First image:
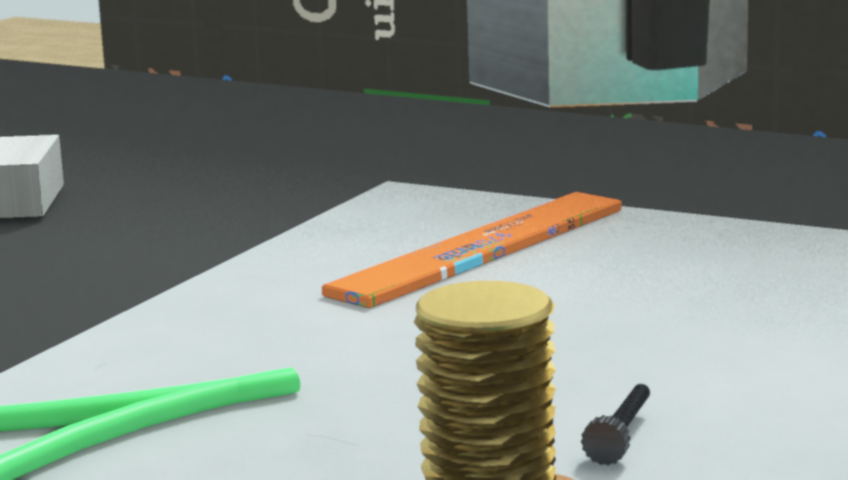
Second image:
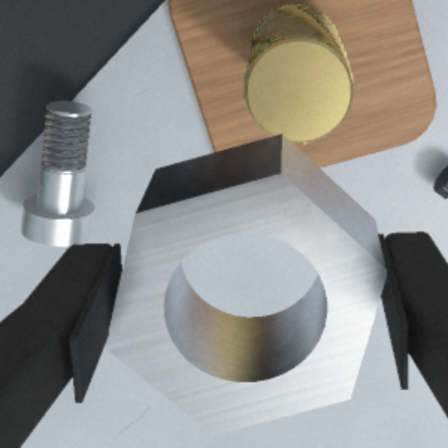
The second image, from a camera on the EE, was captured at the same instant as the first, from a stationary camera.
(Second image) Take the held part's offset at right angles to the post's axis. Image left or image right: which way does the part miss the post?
Image left

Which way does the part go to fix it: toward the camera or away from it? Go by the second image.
Toward the camera, 19.4 mm.

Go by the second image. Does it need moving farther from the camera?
No.

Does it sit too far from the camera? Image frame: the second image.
Yes.
